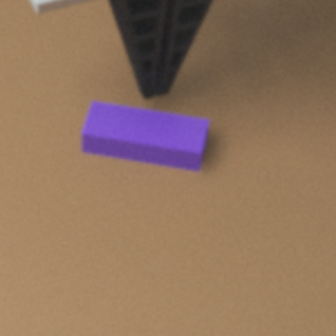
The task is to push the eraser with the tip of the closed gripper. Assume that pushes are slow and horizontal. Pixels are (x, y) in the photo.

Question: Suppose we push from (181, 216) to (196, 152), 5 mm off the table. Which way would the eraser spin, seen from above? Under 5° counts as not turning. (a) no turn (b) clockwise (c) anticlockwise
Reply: c
